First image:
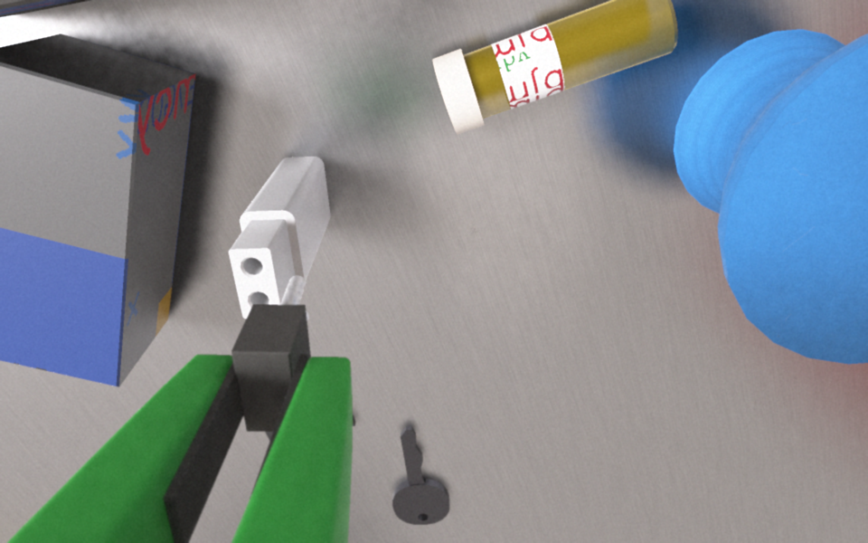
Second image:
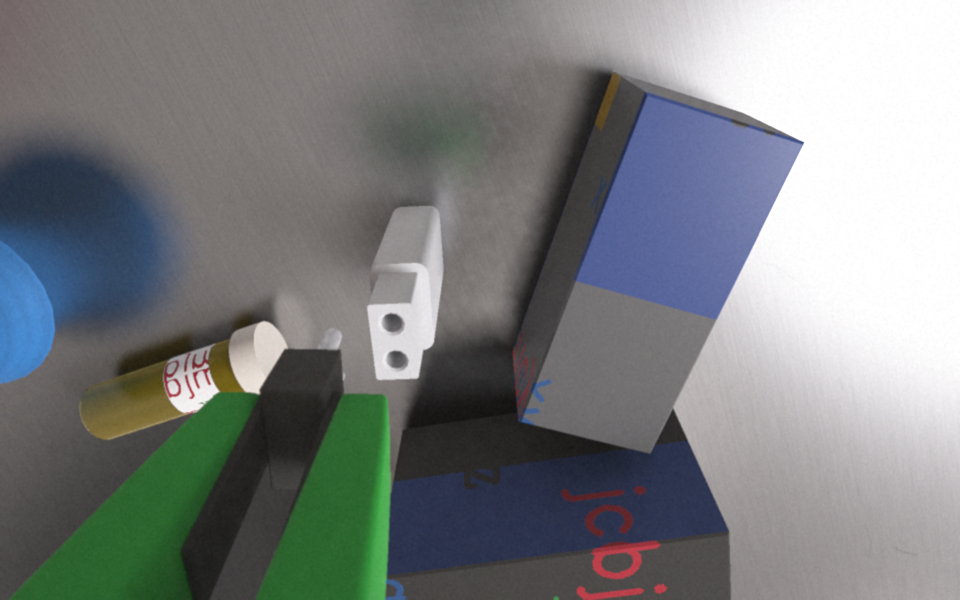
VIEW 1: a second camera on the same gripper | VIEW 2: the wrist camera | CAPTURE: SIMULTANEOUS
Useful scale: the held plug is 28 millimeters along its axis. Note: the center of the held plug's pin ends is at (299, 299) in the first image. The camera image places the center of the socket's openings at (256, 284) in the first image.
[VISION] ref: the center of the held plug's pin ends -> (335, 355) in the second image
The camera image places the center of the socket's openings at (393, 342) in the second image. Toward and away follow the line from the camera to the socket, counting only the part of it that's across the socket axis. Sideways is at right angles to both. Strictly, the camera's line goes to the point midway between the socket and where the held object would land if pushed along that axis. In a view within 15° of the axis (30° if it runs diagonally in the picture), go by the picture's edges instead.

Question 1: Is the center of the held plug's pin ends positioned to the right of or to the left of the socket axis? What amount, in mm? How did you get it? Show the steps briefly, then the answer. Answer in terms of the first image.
Tip at (299, 299), socket at (256, 284)
Gap along the axis ≈ 5.4 mm
Pushed straight in, it lands at (304, 285)
Its miss has a component of 45.0 px to the right
Scale that way ≈ 4.94 px/mm
Offset = 45.0 / 4.94 = 9.1 mm
Answer: Right, 9.1 mm
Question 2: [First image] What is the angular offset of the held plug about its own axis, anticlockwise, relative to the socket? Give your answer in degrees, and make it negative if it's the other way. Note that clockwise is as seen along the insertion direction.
-3
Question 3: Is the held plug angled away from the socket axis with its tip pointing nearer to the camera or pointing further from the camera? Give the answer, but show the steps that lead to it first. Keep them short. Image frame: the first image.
If it were straight, the held plug would be seen about 33° from end-on
It's seen about 35° from end-on
Its back end leans 35 - 33 = 2° further from the camera, so its tip points nearer to the camera
Answer: Nearer
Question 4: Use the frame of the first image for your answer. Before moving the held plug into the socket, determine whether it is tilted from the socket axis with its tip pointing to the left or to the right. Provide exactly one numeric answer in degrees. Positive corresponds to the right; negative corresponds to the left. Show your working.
Tip at (299, 299)
20 mm back along its center line: (277, 364)
If it were straight, that would be at (276, 359)
The difference has a component of 3.0 px to the right
At about 5.95 px/mm, that's 3.0 / 5.95 = 0.5 mm
Its back end leans asin(0.5 / 20) = 1° that way, so its tip points to the left
Answer: -1
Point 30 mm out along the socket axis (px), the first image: (207, 374)
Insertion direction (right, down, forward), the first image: [0.00, -0.47, 0.88]
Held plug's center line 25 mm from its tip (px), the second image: (300, 431)
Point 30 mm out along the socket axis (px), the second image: (369, 438)
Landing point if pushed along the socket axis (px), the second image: (340, 341)
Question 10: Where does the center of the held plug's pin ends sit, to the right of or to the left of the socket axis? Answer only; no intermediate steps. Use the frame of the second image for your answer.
Left
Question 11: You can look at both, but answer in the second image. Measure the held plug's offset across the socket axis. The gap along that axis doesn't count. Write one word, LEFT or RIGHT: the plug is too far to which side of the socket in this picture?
LEFT
